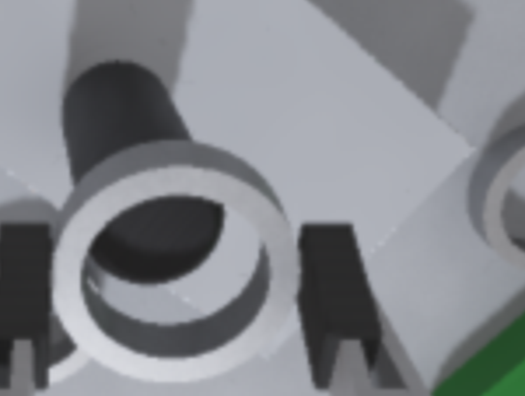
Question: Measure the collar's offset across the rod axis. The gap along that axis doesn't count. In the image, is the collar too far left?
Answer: No

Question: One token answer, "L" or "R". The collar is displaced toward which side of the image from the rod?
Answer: R

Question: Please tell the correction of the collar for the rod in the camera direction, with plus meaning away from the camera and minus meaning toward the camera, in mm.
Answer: -3 mm

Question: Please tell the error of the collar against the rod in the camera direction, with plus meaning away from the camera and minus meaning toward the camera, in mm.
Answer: +3 mm

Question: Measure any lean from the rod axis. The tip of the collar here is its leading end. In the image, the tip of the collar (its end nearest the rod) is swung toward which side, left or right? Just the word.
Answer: right
